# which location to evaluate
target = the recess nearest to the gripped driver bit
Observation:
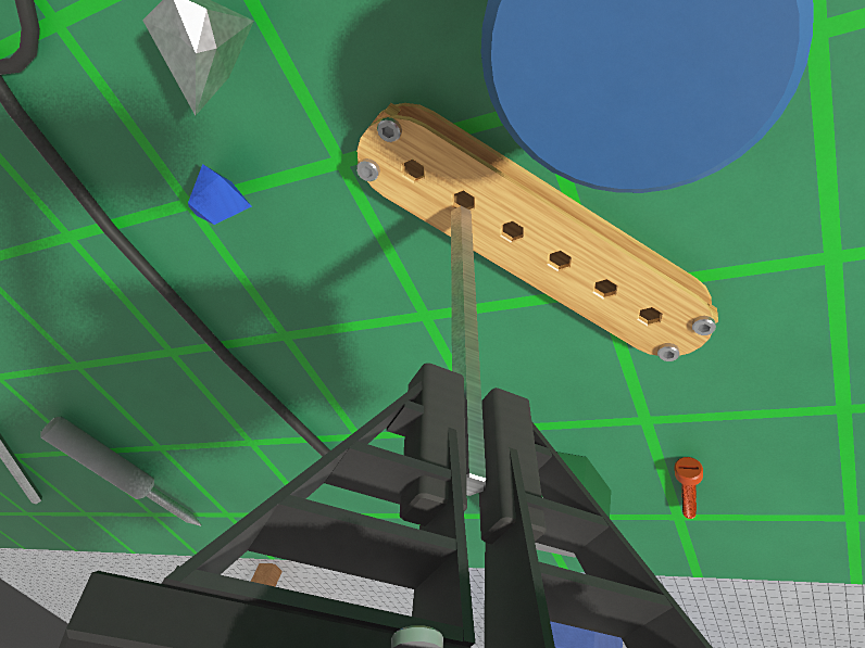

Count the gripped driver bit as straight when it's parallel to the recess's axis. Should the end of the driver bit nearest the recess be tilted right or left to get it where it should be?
right

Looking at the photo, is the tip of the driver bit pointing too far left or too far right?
It's pointing too far left.

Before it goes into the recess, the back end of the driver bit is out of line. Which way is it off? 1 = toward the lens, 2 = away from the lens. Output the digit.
1

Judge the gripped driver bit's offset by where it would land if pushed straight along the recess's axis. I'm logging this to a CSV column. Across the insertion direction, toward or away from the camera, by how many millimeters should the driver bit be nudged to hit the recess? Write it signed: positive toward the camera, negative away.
2

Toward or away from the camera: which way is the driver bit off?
Away from the camera

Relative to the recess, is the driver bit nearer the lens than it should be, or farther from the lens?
Farther

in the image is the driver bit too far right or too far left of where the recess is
too far right

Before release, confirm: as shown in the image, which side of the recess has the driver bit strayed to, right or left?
Right
